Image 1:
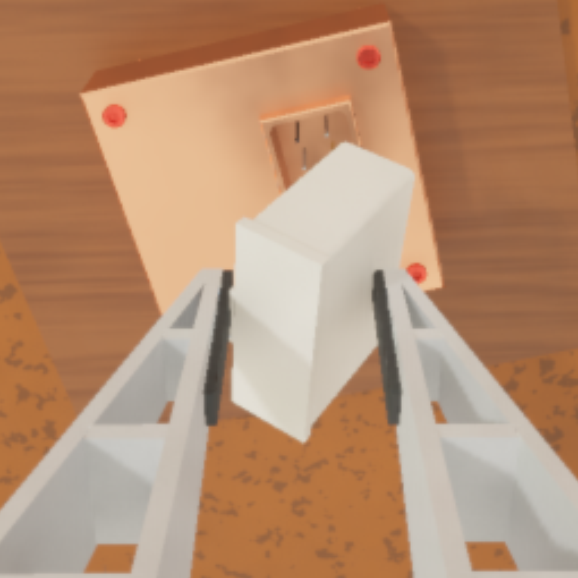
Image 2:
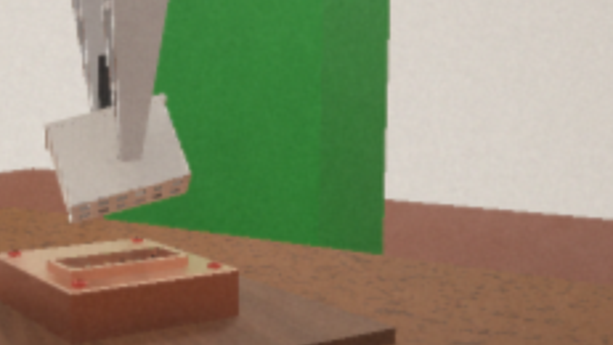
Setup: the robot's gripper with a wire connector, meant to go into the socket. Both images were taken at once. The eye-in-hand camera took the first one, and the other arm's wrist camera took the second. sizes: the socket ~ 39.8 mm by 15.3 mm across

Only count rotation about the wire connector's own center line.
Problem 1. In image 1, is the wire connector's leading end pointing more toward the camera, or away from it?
Away
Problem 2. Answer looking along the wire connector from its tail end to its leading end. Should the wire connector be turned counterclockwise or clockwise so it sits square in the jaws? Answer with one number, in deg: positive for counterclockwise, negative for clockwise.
+4
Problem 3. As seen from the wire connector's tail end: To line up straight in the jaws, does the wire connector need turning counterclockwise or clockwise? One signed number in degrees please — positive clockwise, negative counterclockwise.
-4
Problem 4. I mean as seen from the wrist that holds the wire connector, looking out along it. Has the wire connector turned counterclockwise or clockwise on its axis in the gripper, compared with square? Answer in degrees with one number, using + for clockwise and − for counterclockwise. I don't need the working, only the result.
+4
